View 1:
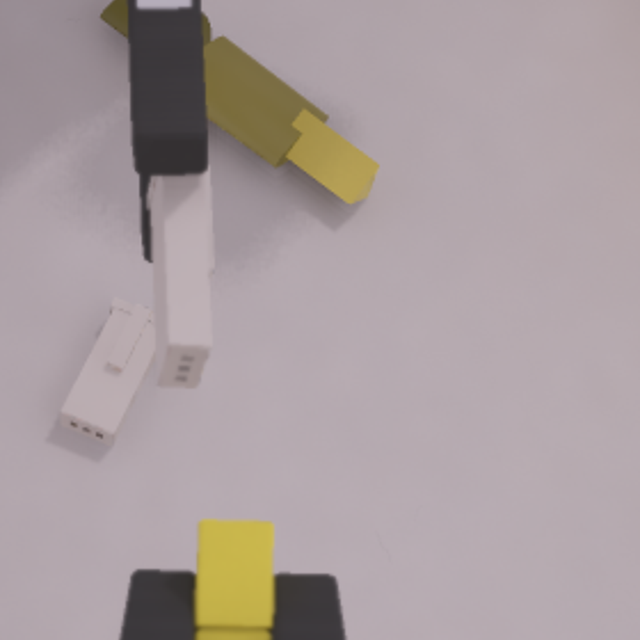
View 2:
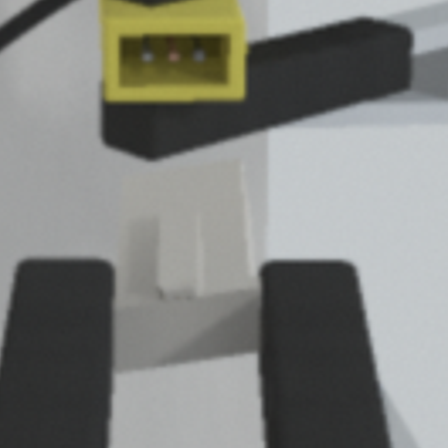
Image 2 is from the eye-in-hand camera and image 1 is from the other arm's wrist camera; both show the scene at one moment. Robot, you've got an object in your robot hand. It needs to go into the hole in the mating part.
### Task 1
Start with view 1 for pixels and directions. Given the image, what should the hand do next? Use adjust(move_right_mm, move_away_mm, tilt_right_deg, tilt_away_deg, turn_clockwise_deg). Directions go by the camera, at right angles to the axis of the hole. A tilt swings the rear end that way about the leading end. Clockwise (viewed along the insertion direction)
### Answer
adjust(6.5, -0.1, 4, -3, 10)

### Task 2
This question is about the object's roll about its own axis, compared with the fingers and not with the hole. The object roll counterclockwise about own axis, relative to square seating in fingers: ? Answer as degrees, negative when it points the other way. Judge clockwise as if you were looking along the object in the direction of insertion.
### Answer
10

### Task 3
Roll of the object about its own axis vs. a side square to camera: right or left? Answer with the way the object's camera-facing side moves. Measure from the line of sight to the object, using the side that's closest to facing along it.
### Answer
Right
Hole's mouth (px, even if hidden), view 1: (235, 536)
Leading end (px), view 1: (183, 368)
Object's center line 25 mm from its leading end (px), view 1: (176, 183)
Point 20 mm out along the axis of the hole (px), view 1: (239, 372)
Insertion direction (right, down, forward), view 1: [-0.02, 0.97, -0.22]
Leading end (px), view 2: (186, 191)
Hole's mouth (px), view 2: (174, 60)
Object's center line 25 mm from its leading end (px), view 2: (187, 318)
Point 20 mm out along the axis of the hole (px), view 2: (186, 120)
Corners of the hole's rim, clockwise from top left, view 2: (118, 34), (230, 34), (229, 86), (119, 86)
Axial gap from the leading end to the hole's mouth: 20.3 mm
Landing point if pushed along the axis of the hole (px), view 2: (174, 124)
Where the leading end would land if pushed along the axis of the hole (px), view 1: (178, 535)

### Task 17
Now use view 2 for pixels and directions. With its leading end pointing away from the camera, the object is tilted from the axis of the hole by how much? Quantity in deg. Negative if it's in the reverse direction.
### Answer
-3

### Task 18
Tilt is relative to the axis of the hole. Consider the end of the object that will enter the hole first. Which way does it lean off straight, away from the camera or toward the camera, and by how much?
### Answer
Toward the camera, 3°
